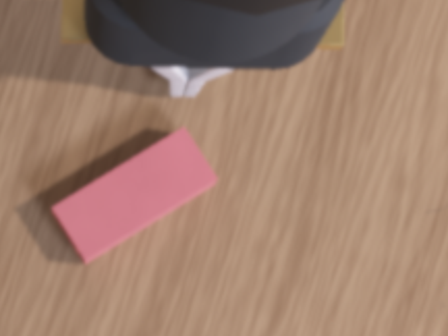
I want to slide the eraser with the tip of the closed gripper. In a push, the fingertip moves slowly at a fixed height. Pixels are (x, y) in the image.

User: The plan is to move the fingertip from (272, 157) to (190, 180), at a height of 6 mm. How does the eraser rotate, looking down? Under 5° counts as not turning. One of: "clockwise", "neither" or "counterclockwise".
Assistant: neither
